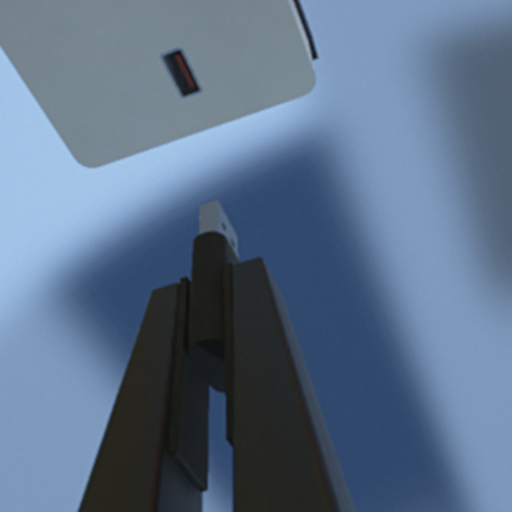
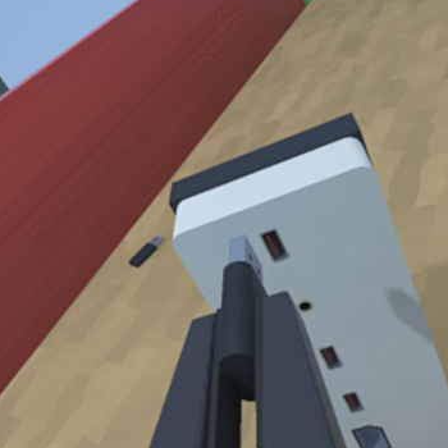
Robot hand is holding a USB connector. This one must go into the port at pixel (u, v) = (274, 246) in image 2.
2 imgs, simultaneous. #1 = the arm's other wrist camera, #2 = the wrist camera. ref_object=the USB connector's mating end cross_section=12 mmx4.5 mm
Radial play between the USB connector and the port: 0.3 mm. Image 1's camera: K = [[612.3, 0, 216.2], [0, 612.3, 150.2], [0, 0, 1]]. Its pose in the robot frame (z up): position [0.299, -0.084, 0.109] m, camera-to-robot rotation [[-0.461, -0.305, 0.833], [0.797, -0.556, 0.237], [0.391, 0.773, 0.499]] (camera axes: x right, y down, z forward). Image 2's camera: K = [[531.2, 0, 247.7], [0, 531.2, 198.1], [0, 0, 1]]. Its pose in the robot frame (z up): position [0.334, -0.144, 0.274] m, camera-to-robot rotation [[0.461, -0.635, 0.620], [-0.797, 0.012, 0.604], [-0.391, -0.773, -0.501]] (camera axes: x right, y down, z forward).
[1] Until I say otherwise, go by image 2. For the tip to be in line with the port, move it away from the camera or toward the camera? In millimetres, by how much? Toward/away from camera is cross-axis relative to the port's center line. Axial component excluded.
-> 23 mm away
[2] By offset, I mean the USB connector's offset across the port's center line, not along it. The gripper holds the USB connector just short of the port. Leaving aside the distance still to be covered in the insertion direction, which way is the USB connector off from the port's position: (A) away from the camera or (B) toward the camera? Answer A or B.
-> B
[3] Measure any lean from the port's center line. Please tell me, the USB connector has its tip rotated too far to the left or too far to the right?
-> Too far to the right.
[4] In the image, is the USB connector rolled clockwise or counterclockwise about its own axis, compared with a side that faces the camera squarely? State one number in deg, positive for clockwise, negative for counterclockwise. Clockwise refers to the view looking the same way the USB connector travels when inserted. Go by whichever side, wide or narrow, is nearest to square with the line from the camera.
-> -23
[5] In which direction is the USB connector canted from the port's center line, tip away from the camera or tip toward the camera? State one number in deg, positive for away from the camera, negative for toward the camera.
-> -1
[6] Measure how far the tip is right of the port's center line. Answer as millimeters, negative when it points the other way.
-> -9
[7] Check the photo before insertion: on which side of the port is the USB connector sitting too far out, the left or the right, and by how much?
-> The left, 9 mm
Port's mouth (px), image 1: [181, 73]
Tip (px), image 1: [218, 221]
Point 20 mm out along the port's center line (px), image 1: [174, 113]
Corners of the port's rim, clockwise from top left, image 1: [161, 56], [180, 49], [200, 90], [182, 97]
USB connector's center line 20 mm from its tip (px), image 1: [219, 284]
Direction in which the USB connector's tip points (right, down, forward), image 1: [0.00, -0.54, 0.84]
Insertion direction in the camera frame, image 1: [0.03, -0.55, 0.83]
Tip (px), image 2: [246, 253]
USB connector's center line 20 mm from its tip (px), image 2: [246, 307]
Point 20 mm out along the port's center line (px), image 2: [279, 285]
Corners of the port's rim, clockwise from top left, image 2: [260, 234], [274, 229], [288, 256], [274, 261]
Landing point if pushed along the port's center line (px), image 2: [243, 190]
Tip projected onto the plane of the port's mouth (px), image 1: [222, 146]
